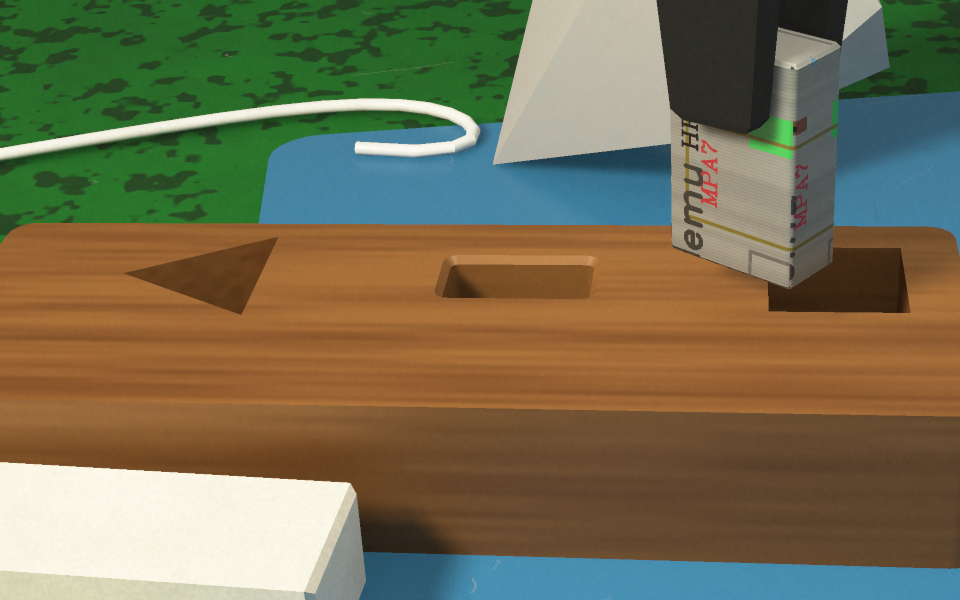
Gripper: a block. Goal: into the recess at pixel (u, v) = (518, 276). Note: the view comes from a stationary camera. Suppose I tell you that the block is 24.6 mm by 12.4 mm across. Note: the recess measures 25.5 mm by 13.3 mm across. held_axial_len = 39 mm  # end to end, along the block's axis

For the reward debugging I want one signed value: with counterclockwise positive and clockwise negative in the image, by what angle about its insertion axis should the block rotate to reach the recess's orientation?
36.5°
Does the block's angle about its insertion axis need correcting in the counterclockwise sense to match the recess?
Yes.
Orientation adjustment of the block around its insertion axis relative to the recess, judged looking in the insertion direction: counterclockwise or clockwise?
counterclockwise
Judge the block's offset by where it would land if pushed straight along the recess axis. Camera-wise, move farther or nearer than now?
Farther
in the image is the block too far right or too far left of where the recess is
too far right
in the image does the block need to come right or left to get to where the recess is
left
